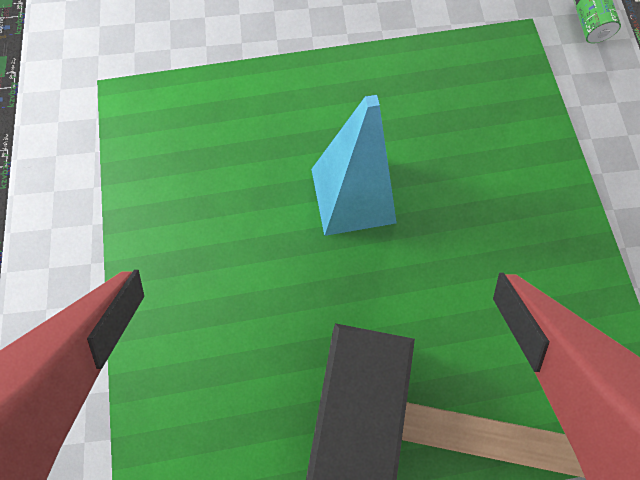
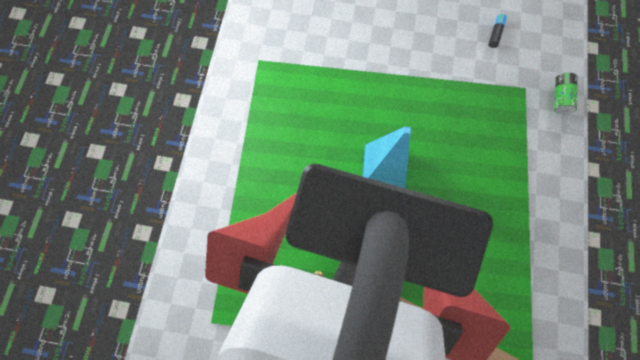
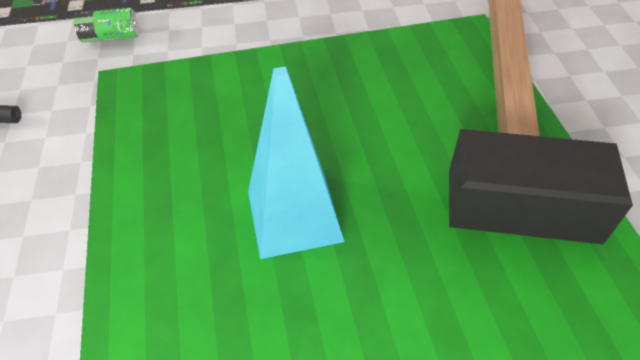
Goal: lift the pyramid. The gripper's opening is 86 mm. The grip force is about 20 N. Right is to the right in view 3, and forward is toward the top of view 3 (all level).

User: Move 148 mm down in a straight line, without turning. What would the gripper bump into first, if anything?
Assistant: Nothing
